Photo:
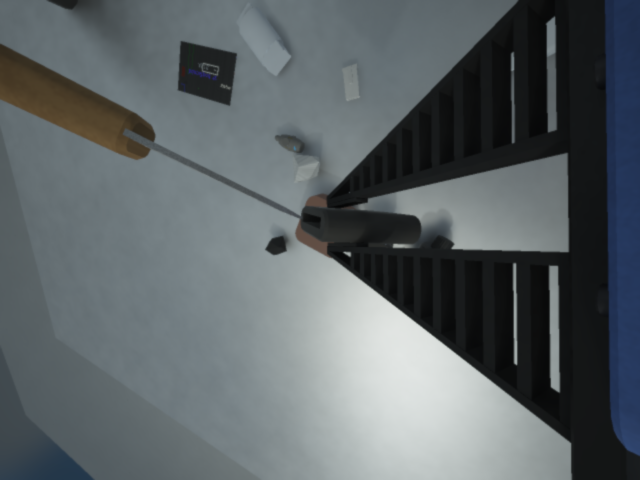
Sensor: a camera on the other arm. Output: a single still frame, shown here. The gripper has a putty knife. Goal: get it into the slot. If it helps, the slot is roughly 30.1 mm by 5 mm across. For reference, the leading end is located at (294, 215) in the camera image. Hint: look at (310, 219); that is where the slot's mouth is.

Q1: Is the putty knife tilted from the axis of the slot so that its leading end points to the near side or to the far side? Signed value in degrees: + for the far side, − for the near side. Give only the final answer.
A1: 0

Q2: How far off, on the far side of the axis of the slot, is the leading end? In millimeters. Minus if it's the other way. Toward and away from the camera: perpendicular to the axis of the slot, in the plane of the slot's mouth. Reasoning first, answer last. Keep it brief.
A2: Leading end at (294, 215), slot at (310, 219)
Gap along the axis ≈ 10.0 mm
Pushed straight in, it lands at (316, 217)
Its miss has a component of 6.0 px to the near side
Scale that way ≈ 0.64 px/mm
Offset = 6.0 / 0.64 = 9.4 mm
So: -9.4

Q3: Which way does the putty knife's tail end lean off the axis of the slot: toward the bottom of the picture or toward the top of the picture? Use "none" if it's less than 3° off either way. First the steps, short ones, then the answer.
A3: Leading end at (294, 215)
50 mm back along its center line: (174, 157)
If it were straight, that would be at (163, 207)
The difference has a component of 51.4 px toward the top of the picture
At about 2.75 px/mm, that's 51.4 / 2.75 = 18.7 mm
Its tail end leans asin(18.7 / 50) = 22° that way, so its leading end points toward the bottom of the picture
So: up

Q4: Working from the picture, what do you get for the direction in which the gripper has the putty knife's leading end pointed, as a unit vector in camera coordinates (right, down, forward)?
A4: [0.87, 0.40, 0.30]

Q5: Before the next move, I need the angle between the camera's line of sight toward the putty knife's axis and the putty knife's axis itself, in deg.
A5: 78°

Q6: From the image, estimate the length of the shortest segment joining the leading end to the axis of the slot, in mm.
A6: 9.5 mm
